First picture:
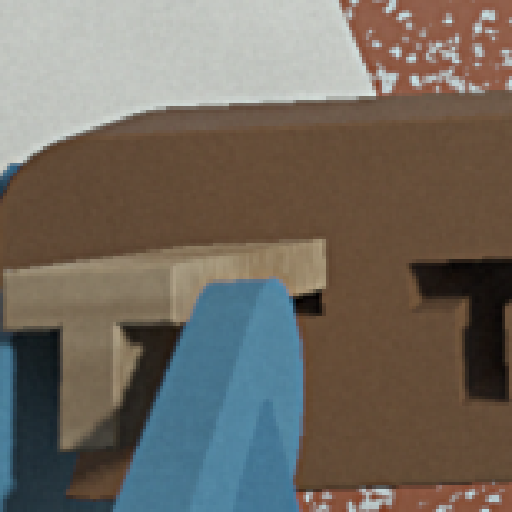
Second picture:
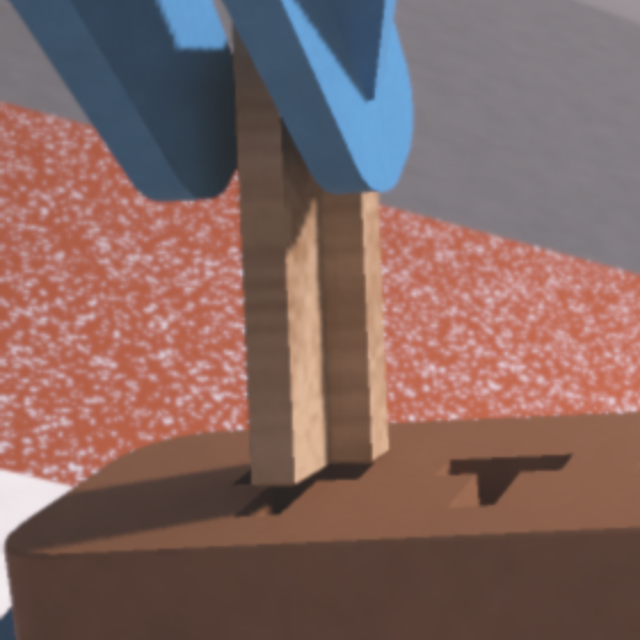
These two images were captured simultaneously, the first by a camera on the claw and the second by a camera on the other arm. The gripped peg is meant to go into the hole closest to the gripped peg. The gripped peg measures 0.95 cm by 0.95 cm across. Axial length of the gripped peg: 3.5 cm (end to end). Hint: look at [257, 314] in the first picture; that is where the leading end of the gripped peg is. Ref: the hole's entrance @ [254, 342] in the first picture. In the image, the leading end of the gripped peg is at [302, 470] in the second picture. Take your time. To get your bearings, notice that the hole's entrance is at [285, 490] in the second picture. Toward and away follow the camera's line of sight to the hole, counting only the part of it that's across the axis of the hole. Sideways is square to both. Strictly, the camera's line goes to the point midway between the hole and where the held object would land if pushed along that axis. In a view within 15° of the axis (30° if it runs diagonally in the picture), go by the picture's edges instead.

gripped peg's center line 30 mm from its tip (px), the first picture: [115, 352]
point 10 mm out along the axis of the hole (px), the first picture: [211, 374]
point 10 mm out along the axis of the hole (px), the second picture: [271, 362]
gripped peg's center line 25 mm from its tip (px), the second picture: [288, 145]
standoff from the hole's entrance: 0.8 mm
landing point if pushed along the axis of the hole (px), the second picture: [303, 479]
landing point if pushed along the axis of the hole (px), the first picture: [260, 312]
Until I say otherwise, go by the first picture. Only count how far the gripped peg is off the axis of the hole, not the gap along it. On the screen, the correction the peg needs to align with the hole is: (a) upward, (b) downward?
(b) downward
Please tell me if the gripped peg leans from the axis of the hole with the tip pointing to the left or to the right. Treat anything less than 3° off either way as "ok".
ok
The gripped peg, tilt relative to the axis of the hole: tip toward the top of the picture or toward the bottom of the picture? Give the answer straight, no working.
down
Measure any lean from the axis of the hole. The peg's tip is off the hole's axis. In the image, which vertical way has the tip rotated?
Down
